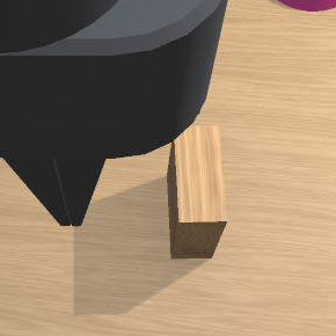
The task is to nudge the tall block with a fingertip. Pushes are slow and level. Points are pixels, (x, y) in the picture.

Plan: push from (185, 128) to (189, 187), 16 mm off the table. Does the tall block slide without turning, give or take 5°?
Yes.
